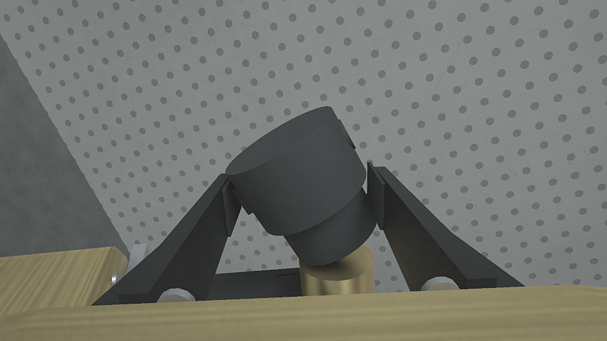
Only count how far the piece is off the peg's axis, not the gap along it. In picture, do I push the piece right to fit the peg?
No
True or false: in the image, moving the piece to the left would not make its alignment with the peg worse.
True
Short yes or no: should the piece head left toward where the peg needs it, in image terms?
Yes
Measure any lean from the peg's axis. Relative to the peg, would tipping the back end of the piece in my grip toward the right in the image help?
Yes
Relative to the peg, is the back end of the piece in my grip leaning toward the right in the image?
No
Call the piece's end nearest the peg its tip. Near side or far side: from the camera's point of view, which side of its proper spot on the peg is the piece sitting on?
Far side
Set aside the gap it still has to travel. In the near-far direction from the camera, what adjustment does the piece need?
Move it nearer the camera.
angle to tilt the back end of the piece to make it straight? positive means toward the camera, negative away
-3°
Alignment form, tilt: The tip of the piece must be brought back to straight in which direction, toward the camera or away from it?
The tip must be brought back 3° toward the camera.
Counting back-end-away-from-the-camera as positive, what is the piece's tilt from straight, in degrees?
-3 degrees
